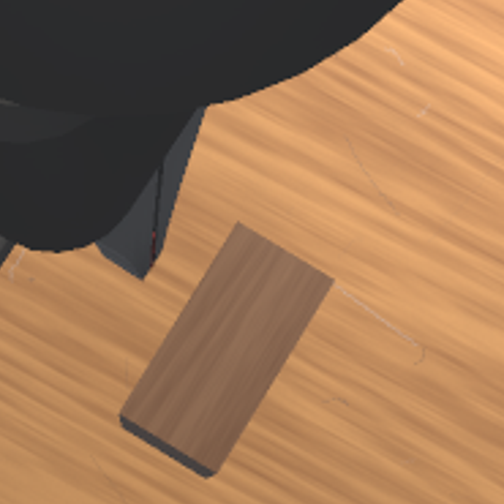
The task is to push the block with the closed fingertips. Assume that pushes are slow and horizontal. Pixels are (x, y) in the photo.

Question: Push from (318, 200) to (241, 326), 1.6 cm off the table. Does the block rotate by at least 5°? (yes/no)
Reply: no

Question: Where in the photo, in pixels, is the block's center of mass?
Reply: (220, 359)

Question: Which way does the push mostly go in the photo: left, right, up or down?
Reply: down
